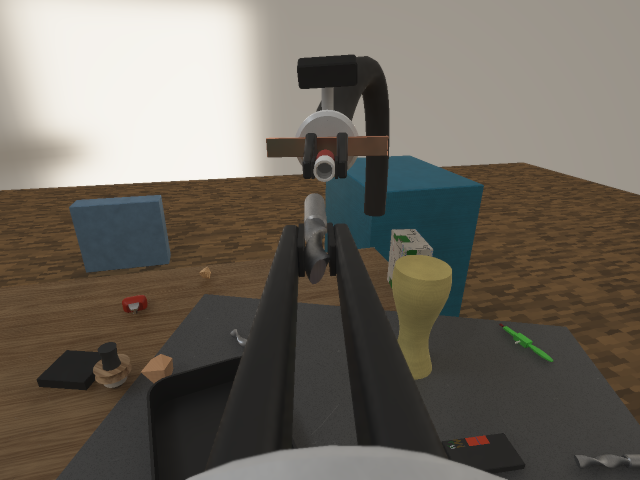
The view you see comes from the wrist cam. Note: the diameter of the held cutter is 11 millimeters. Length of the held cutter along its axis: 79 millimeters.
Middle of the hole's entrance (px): (324, 171)
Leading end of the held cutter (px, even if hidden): (314, 202)
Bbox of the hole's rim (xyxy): [316, 163, 332, 179]

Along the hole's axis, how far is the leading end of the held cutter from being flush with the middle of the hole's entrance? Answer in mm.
Hard to tell from nearly end-on: roughly 52 to 80 mm. A look from the side would help.
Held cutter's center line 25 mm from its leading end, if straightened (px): (312, 216)
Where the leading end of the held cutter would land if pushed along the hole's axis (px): (318, 176)

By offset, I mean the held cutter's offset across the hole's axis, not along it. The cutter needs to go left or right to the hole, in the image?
Right

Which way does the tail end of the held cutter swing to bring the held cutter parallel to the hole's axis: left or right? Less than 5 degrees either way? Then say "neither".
neither

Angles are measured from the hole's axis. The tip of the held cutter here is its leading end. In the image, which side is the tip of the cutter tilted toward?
Left

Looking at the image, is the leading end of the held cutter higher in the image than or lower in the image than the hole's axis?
Lower

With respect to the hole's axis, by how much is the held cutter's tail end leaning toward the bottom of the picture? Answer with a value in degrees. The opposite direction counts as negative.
2

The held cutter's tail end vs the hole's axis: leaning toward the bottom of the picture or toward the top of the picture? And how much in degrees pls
2 degrees down
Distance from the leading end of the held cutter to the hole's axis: 5.8 mm
